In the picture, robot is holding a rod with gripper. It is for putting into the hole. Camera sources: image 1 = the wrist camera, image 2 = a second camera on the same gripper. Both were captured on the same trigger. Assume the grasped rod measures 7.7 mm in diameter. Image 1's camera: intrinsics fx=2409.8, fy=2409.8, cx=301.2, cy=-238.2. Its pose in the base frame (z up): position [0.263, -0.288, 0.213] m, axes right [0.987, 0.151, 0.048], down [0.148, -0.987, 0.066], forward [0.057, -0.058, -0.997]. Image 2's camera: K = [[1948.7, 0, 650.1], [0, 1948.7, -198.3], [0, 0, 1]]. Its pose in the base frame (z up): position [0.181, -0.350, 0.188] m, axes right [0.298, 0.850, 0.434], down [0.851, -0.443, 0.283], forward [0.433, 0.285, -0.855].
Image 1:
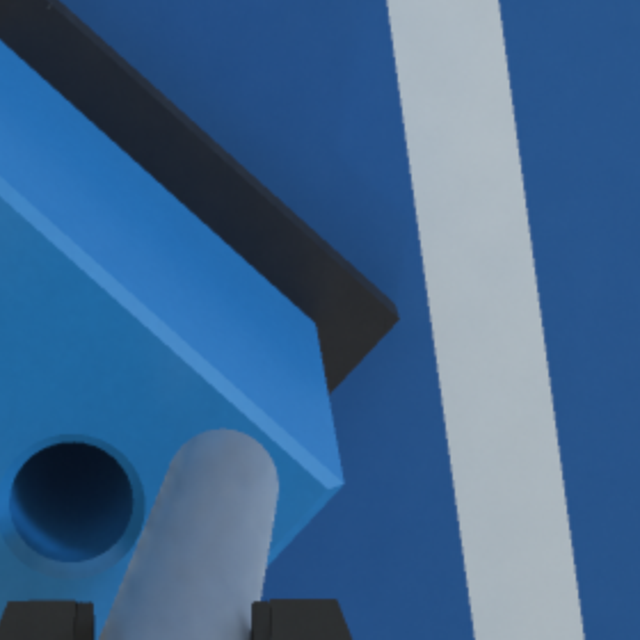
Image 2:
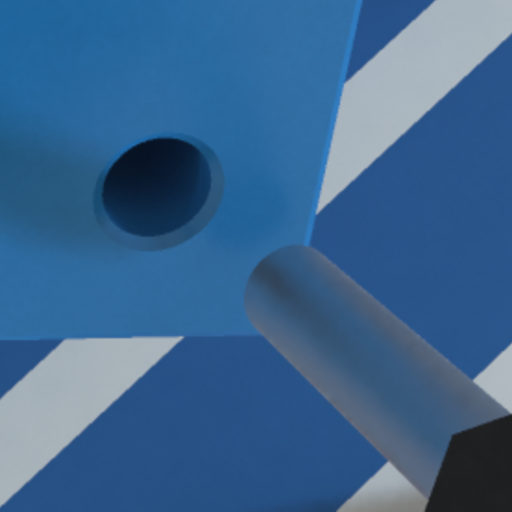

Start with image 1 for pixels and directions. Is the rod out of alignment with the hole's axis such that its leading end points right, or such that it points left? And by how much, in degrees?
4.5° right
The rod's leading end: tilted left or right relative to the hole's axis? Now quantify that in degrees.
4.5° right
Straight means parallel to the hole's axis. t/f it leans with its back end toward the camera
true
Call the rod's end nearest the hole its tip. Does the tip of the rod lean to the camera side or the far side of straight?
It leans to the far side, by 9.3°.
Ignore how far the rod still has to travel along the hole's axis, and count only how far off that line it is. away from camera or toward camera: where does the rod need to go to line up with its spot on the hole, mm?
away from camera, 4.3 mm
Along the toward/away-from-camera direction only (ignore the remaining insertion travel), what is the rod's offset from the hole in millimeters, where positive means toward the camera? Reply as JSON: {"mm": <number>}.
{"mm": 4.3}
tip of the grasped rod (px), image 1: x=222, y=486
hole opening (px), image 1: x=70, y=506
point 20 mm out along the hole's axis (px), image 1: x=55, y=625
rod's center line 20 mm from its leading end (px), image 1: x=203, y=552
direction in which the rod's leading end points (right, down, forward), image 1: [0.02, 0.10, 0.99]
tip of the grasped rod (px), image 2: x=289, y=291
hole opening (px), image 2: x=159, y=192
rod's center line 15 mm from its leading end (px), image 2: x=364, y=359
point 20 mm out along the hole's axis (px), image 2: x=220, y=317
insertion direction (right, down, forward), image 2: [-0.43, -0.28, 0.86]
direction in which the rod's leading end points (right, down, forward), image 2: [-0.53, -0.13, 0.84]
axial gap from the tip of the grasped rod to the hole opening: 6.8 mm
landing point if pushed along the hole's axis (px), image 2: x=267, y=250
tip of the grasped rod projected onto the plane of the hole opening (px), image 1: x=220, y=451
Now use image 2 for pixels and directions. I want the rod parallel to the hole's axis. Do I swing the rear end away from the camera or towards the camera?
away
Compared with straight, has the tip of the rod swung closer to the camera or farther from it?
farther
